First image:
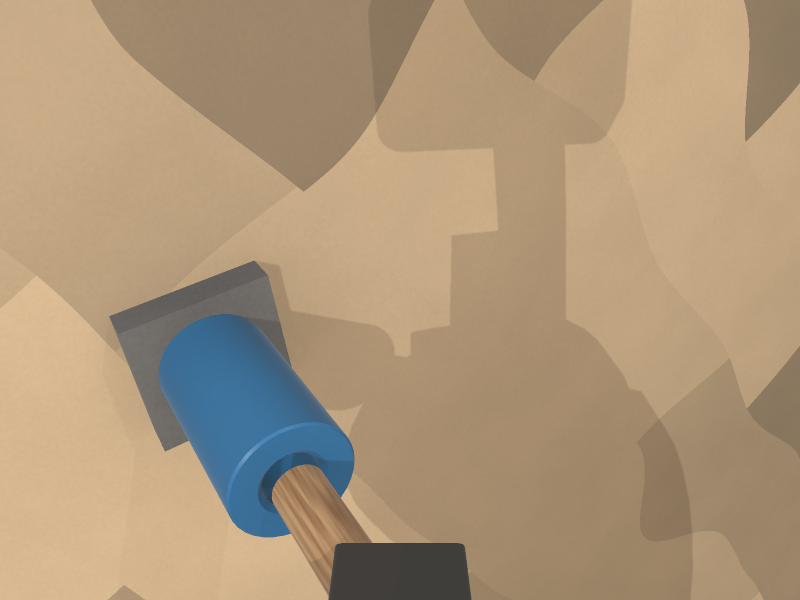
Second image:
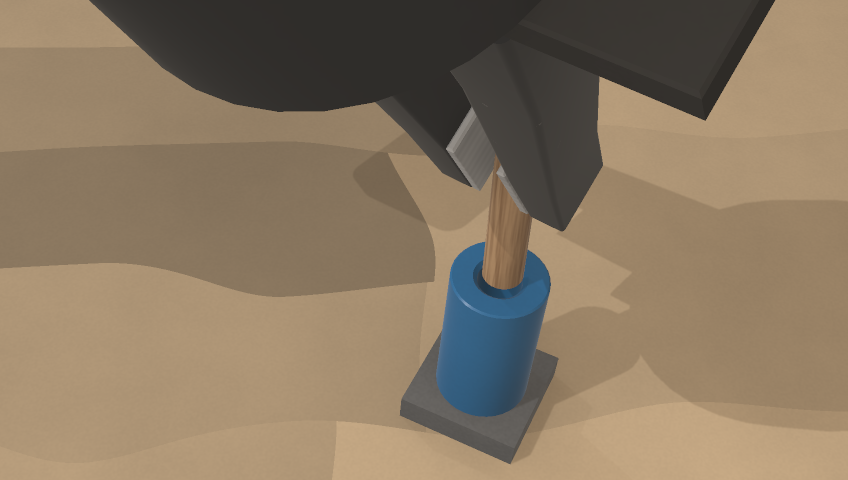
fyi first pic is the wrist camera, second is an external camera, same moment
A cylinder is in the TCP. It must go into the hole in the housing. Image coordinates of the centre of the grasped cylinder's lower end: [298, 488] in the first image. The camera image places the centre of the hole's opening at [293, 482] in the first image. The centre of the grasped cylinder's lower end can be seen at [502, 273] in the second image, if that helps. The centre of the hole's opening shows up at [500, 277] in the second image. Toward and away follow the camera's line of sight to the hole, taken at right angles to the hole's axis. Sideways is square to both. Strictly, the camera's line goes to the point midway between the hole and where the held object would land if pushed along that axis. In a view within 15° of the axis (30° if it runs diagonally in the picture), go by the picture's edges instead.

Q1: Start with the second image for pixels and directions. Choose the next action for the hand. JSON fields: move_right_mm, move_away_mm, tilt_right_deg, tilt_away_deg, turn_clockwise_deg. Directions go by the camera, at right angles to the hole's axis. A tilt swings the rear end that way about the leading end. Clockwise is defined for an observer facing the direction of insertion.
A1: {"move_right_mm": -0.3, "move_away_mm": -0.1, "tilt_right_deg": 2, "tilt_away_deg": 0, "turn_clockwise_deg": 0}
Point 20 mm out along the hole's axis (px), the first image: [354, 573]
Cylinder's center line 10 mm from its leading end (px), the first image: [325, 530]
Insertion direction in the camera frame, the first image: [-0.50, -0.43, 0.75]
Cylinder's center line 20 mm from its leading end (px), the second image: [511, 206]
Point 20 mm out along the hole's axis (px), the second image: [513, 211]
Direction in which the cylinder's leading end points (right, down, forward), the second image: [-0.03, 0.67, 0.75]
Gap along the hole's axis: 1.3 mm
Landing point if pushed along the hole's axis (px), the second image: [502, 277]
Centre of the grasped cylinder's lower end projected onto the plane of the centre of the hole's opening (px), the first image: [295, 483]

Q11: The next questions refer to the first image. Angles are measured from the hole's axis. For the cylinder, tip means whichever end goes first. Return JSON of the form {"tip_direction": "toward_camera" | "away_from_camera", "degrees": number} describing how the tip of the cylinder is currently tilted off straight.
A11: {"tip_direction": "away_from_camera", "degrees": 2}

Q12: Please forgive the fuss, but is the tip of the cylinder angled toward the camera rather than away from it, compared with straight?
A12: No
